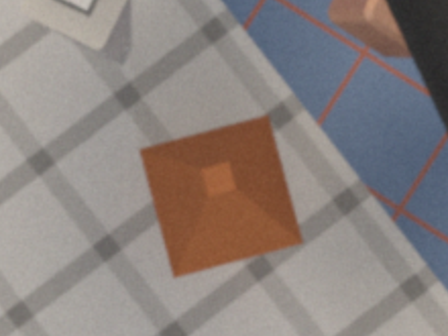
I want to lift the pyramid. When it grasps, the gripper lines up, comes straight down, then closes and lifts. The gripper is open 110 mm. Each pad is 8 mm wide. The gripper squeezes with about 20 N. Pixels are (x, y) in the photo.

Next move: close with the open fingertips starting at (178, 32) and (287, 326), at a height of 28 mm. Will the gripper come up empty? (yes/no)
no
